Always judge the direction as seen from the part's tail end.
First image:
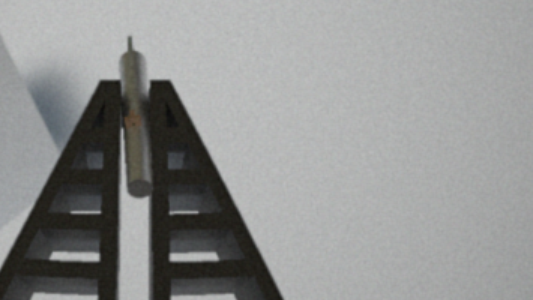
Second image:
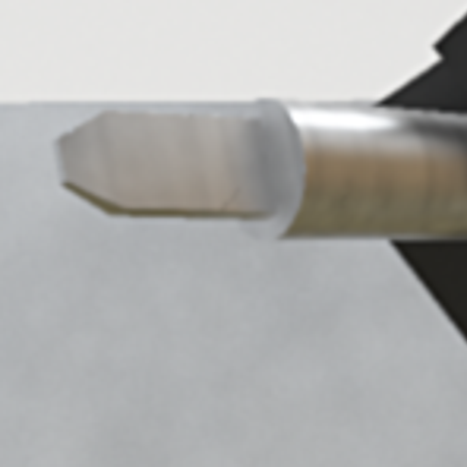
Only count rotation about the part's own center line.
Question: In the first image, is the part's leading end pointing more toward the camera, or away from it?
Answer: away
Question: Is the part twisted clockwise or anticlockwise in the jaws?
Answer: anticlockwise
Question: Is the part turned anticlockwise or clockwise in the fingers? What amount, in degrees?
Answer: anticlockwise, 12 degrees
